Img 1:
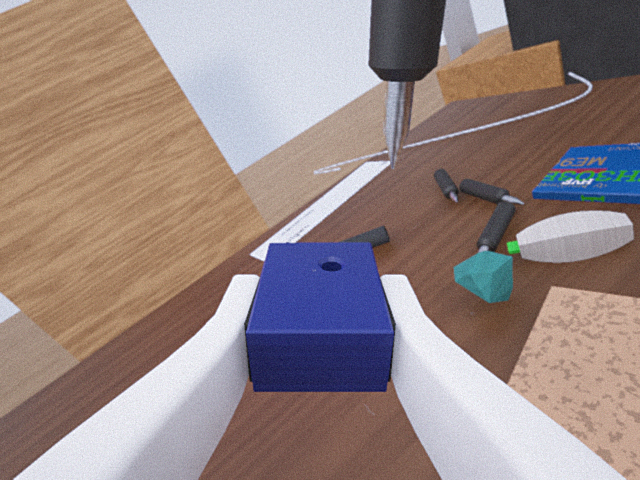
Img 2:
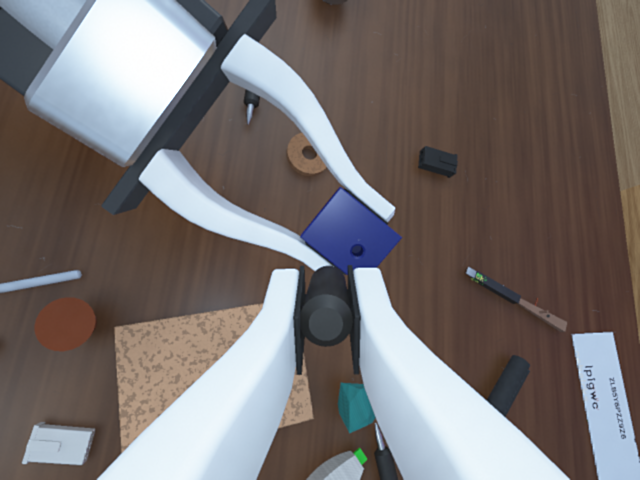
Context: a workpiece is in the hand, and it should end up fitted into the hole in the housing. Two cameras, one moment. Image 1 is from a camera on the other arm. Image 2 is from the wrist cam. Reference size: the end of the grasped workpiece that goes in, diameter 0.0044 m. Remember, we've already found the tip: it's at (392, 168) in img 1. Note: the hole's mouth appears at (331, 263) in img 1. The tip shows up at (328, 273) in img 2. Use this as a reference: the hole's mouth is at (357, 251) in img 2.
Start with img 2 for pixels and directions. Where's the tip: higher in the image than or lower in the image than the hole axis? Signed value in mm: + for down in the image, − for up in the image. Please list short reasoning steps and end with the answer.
Tip at (328, 273), hole at (357, 251)
Gap along the axis ≈ 25.0 mm
Pushed straight in, it lands at (327, 259)
Its miss has a component of 8.2 px down in the image
Scale that way ≈ 2.39 px/mm
Offset = 8.2 / 2.39 = 3.4 mm
Answer: 3.4
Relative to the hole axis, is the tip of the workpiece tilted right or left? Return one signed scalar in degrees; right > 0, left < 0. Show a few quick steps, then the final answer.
Tip at (328, 273)
50 mm back along its center line: (326, 317)
If it were straight, that would be at (331, 327)
The difference has a component of 5.3 px left
At about 4.91 px/mm, that's 5.3 / 4.91 = 1.1 mm
Its rear end leans asin(1.1 / 50) = 1° that way, so its tip points right
Answer: 1
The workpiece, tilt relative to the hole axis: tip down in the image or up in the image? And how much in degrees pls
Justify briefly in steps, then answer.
Tip at (328, 273)
50 mm back along its center line: (326, 317)
If it were straight, that would be at (331, 327)
The difference has a component of 10.0 px up in the image
At about 4.72 px/mm, that's 10.0 / 4.72 = 2.1 mm
Its rear end leans asin(2.1 / 50) = 2° that way, so its tip points down in the image
Answer: 2° down
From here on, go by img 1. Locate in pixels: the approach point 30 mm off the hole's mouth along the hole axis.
(334, 131)
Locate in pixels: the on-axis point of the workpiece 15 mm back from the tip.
(401, 77)
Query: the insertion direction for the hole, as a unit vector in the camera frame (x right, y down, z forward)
[0.00, 0.88, 0.48]
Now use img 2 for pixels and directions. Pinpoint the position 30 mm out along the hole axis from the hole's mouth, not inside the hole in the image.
(366, 266)
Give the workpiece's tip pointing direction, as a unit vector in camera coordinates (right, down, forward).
[0.03, -0.09, 1.00]
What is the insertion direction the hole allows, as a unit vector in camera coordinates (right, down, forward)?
[0.01, -0.13, 0.99]
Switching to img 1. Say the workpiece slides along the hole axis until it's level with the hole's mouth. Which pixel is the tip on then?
(381, 282)
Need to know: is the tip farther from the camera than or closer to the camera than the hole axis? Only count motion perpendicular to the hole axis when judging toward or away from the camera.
Closer
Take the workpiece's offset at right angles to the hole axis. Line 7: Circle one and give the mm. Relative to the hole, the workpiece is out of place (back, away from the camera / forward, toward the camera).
Forward, toward the camera, 6.1 mm
